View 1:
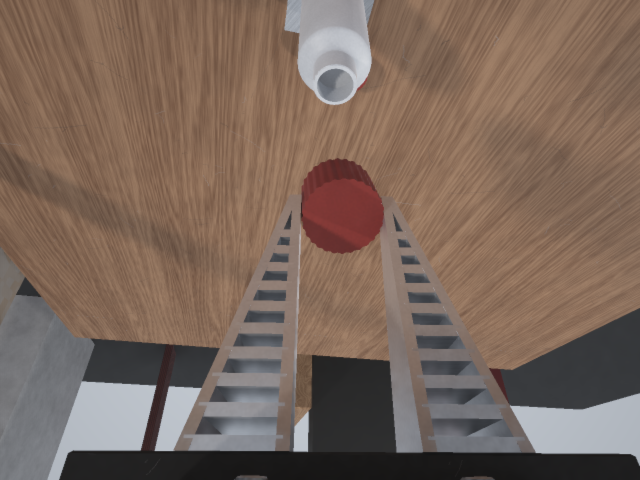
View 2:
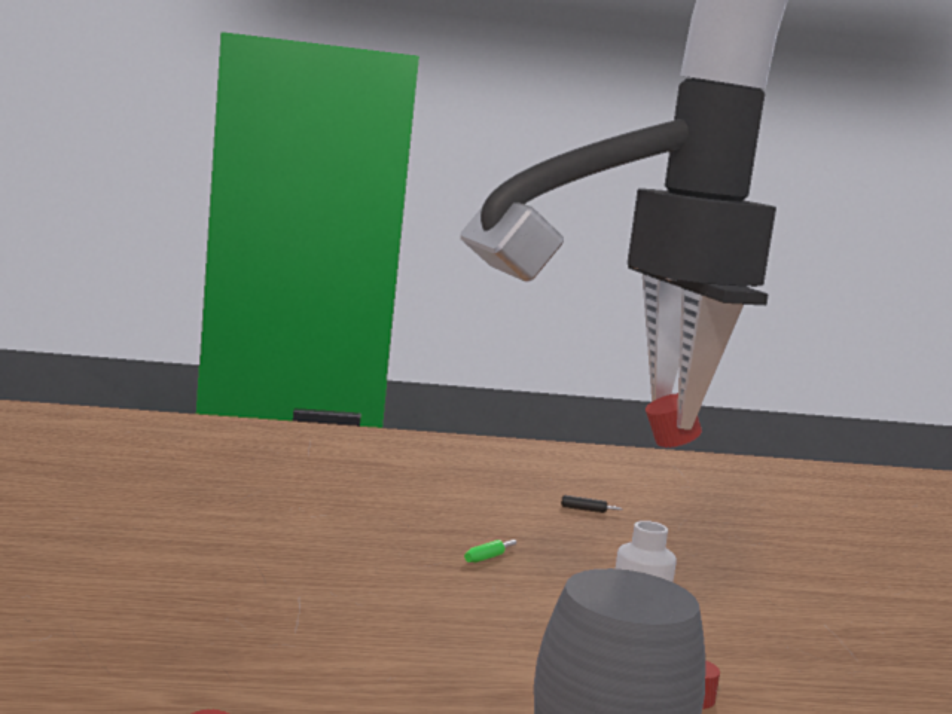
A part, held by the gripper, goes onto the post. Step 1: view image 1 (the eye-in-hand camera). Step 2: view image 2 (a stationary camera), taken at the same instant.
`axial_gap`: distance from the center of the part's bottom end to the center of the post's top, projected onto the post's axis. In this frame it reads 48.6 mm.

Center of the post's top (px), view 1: (335, 85)
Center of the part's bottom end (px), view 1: (337, 193)
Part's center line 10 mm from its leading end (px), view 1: (340, 205)
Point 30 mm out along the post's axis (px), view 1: (337, 137)
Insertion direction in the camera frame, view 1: [0.00, -0.82, 0.58]
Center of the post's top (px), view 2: (651, 526)
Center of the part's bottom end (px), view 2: (678, 436)
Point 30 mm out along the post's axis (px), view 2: (659, 471)
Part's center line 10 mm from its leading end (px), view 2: (673, 418)
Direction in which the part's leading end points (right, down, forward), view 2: [0.33, 0.90, 0.28]
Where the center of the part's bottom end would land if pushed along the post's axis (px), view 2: (664, 526)
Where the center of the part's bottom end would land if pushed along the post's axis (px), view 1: (334, 103)
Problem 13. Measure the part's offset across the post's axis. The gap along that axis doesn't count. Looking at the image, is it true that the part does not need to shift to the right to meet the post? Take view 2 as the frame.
Yes
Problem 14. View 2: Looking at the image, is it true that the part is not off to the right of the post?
No
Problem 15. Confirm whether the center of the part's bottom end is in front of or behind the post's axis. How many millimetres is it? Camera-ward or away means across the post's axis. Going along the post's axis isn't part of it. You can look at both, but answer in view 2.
Behind, 4 mm
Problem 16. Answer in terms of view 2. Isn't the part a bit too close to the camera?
No
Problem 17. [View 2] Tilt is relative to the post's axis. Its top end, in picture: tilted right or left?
left
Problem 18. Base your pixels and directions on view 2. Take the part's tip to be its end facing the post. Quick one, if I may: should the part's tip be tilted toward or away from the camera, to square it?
Toward
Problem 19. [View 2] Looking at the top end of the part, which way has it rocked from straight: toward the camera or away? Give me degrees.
Toward the camera, 11°
